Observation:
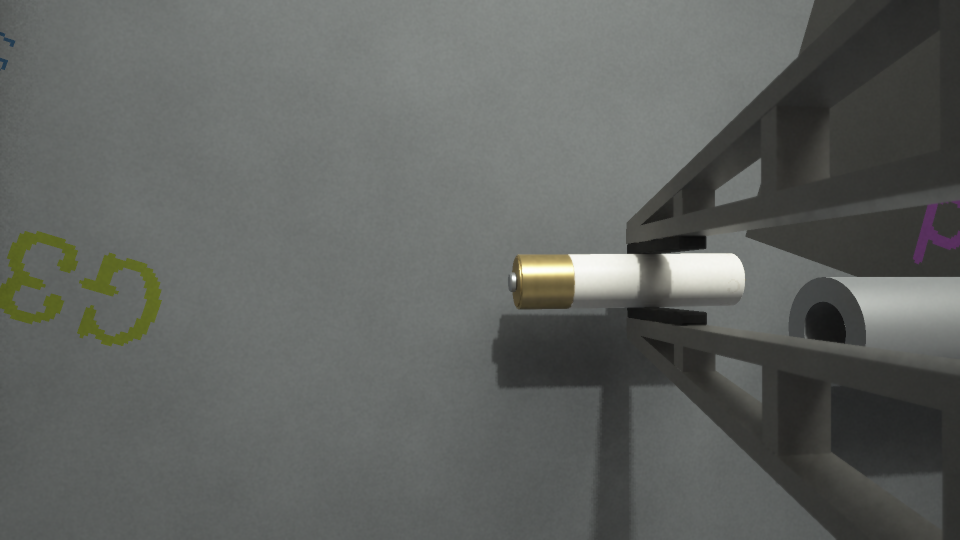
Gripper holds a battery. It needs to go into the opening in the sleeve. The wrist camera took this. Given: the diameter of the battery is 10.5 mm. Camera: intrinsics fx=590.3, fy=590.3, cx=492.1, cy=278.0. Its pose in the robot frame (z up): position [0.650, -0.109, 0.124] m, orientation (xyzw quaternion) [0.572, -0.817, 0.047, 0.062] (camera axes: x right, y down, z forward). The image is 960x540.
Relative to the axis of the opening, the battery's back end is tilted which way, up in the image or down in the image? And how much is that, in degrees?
0.5 deg down
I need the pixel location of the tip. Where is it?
(732, 279)
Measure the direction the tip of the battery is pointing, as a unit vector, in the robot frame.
[-0.33, -0.94, 0.02]
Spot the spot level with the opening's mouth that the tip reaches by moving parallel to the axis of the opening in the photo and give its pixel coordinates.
(813, 279)
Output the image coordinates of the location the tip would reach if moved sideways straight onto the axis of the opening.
(740, 332)
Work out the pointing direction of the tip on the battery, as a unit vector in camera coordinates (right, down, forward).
[0.99, -0.01, 0.13]
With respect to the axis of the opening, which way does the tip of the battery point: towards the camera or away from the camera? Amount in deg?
1.3 deg towards
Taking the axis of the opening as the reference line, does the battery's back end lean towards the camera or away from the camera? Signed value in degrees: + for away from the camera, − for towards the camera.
+1.3
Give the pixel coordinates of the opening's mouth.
(823, 331)
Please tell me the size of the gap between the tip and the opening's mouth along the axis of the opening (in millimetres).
18.1
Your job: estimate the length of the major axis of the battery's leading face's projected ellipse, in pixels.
50
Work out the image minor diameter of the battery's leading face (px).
27
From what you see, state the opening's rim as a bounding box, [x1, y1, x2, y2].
[803, 301, 845, 361]
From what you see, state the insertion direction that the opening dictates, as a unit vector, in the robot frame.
[-0.34, -0.94, 0.00]
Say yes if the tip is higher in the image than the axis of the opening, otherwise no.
yes
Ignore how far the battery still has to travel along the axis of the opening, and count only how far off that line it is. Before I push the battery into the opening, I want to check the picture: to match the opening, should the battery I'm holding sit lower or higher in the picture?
lower
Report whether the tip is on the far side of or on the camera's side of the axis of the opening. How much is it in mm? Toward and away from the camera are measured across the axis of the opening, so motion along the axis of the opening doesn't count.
2.3 mm to the far side
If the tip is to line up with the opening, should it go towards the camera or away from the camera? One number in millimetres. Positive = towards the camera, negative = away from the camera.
+2.3
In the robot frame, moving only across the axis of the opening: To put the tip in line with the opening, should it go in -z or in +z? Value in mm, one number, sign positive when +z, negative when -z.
+2.8
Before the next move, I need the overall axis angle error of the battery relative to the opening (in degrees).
1.4
